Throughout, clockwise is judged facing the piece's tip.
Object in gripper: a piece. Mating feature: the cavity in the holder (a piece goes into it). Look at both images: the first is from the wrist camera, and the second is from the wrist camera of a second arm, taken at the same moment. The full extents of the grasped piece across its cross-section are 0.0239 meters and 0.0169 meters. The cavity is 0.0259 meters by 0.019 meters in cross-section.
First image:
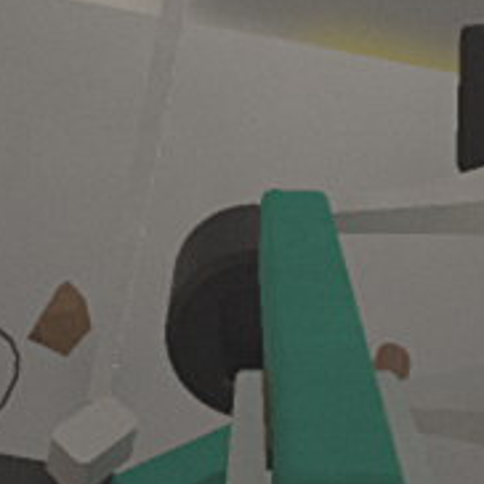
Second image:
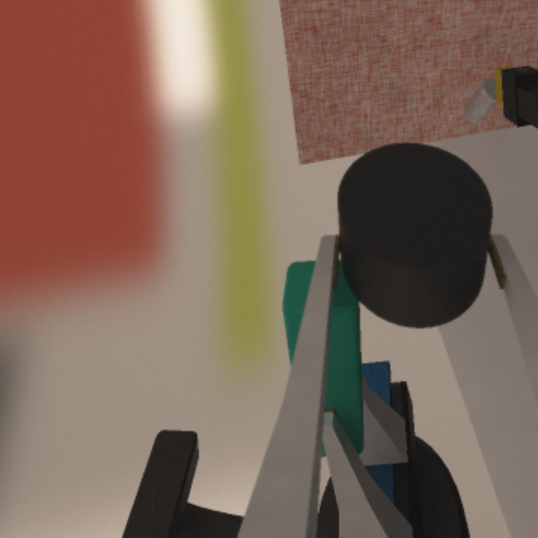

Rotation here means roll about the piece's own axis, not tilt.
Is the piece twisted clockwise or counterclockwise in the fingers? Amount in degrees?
Counterclockwise, 2.1 deg
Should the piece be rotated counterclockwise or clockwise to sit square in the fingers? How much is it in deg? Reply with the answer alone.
Clockwise, 2.1 deg
